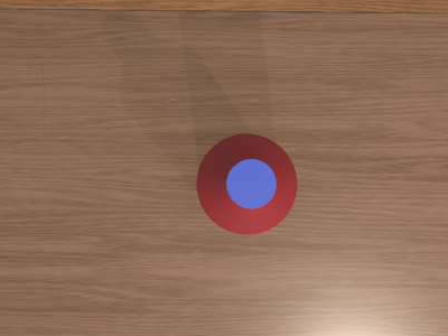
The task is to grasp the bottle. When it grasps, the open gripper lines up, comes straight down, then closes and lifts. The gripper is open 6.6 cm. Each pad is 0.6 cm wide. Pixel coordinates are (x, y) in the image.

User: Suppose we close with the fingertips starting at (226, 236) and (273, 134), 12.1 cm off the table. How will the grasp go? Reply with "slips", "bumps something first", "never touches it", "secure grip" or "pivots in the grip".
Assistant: secure grip
